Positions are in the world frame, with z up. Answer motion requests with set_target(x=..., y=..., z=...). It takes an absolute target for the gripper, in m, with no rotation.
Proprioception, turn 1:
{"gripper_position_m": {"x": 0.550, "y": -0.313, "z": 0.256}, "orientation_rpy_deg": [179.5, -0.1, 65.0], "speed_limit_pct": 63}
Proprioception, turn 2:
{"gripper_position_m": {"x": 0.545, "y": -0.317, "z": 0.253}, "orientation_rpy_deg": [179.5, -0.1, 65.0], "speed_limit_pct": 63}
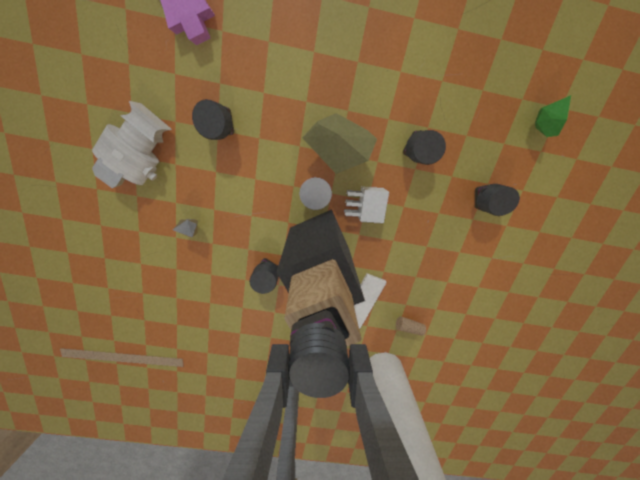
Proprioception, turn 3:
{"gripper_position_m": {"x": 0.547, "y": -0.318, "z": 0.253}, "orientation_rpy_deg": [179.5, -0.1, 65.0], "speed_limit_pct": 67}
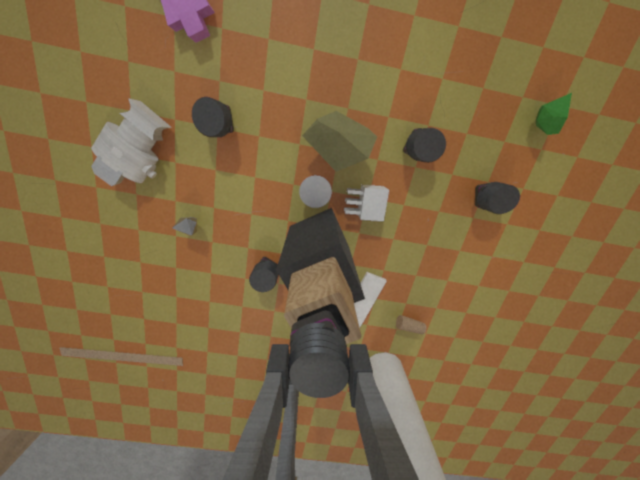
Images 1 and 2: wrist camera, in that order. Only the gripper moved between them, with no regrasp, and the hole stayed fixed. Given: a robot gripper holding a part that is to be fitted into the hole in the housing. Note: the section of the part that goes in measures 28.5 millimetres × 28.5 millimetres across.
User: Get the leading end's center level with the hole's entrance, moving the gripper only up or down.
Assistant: set_target(x=0.547, y=-0.318, z=0.249)
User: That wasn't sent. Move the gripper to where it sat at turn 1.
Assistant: set_target(x=0.550, y=-0.313, z=0.256)
